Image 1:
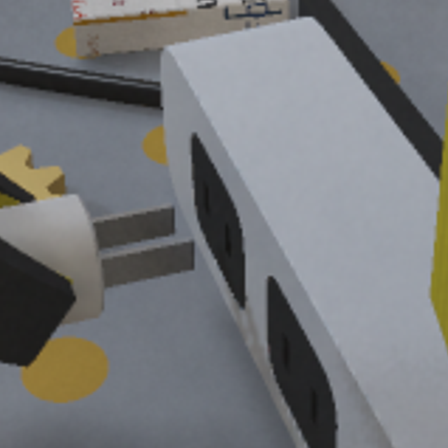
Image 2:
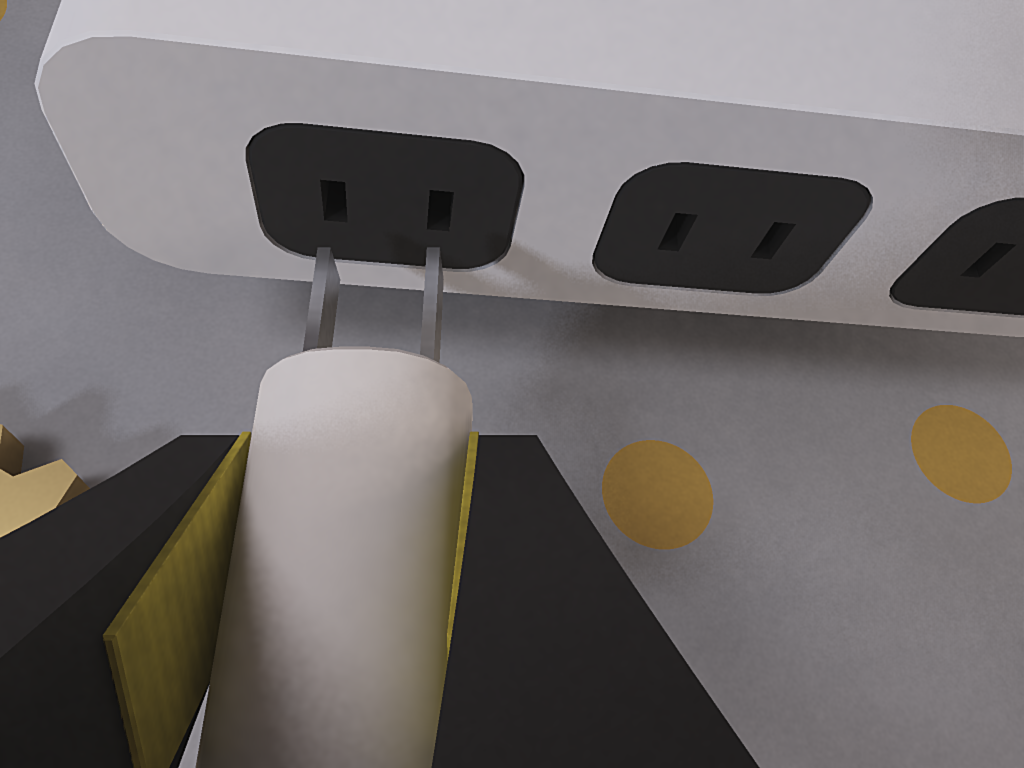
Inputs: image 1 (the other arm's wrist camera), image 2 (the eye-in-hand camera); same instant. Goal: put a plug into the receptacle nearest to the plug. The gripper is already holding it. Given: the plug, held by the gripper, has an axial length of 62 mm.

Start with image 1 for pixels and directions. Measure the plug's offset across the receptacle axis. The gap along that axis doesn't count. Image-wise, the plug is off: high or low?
Low
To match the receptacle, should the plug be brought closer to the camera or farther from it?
Closer
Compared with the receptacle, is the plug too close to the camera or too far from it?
Too far
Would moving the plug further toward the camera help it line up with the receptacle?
Yes
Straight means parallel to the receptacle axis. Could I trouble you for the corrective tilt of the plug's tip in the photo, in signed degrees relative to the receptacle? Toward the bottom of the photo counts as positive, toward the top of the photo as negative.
-1.8°
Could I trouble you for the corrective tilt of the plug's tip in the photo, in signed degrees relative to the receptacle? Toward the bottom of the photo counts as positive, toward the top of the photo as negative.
-1.8°
